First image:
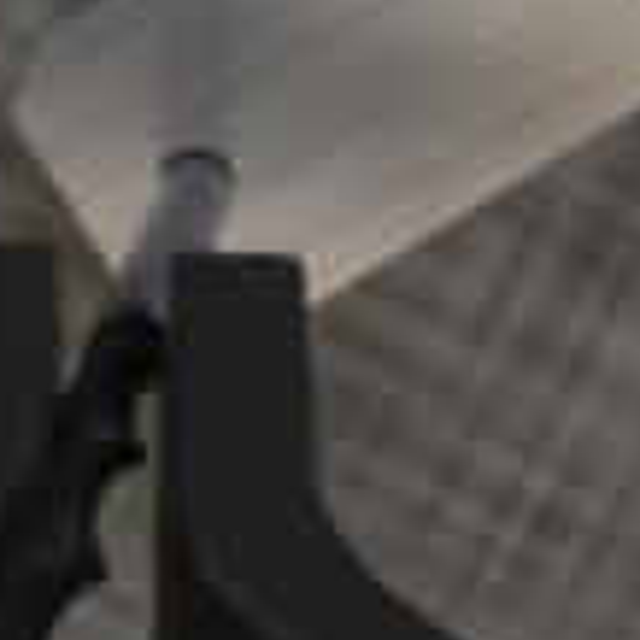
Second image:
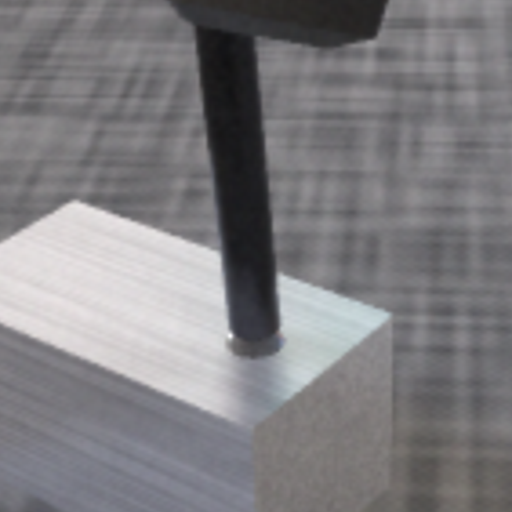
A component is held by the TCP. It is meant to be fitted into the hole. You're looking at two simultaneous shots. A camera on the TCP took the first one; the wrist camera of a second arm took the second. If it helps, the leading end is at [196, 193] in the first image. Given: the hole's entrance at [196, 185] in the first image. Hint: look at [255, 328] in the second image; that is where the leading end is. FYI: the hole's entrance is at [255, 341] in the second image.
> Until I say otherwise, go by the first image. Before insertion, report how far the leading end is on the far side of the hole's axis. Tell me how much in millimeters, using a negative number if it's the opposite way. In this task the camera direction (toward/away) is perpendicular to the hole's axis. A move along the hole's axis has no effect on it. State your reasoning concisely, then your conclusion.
The first image: leading end at [196, 193], hole at [196, 185]
The second image: leading end at [255, 328], hole at [255, 341]
Let g be the gap along the axis, d the offset away from the first image's camera, and s the offset to the right in the first image
s ≈ 0.1 mm
In the first image it looks 0.5 mm out along the axis: 0.31 g + 0.95 d = 0.5
In the second image it looks 1.3 mm out along the axis: 0.84 g + 0.13 d + 0.53 s = 1.3
Solving: g = 1.5 mm, d = 0.0 mm
So: 0.0
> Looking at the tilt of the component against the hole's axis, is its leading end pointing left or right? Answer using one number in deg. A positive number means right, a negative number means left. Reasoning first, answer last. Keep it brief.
Leading end at [196, 193]
50 mm back along its center line: [85, 470]
If it were straight, that would be at [163, 557]
The difference has a component of 85.5 px left
At about 22.74 px/mm, that's 85.5 / 22.74 = 3.8 mm
Its back end leans asin(3.8 / 50) = 4° that way, so its leading end points right
So: 4
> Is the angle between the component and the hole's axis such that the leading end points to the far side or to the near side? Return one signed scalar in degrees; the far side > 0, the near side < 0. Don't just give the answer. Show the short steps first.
If it were straight, the component would be seen about 18° from end-on
It's seen about 15° from end-on
Its back end leans 18 - 15 = 3° to the near side, so its leading end points to the far side
So: 3
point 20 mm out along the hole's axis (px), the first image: [186, 292]
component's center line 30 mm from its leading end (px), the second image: [225, 42]
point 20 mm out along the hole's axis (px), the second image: [247, 151]
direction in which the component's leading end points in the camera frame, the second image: [0.08, 0.79, 0.61]
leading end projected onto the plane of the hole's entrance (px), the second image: [255, 341]
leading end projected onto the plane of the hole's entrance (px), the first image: [197, 186]
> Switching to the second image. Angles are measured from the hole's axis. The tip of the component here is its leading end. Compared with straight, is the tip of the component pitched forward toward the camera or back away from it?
The tip is pitched back away from the camera.
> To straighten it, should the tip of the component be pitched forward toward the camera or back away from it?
The tip should be pitched forward toward the camera.
